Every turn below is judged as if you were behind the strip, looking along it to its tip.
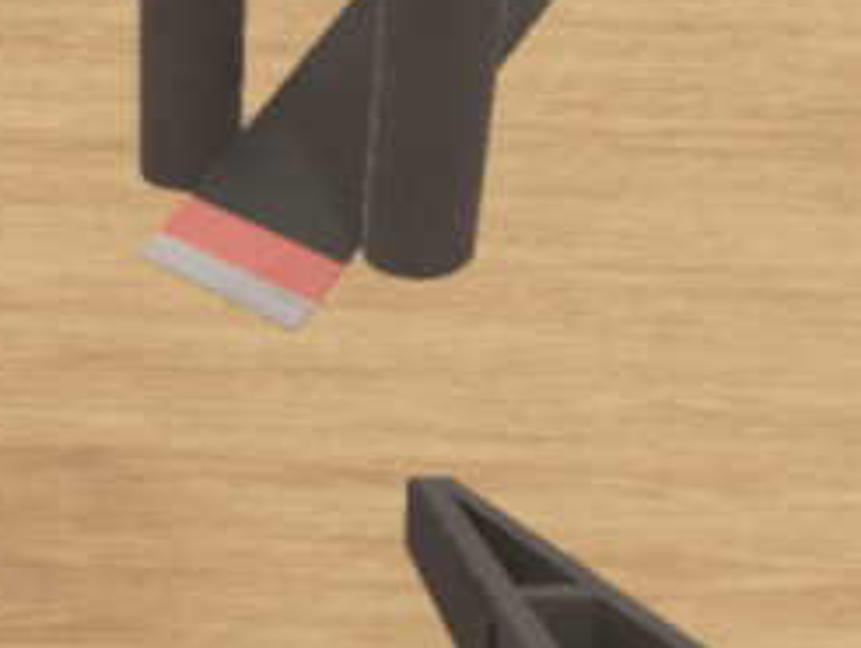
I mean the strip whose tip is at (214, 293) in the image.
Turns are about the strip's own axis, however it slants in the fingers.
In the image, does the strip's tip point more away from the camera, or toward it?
toward
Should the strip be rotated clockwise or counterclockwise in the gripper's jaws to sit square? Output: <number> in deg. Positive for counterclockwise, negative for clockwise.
-7
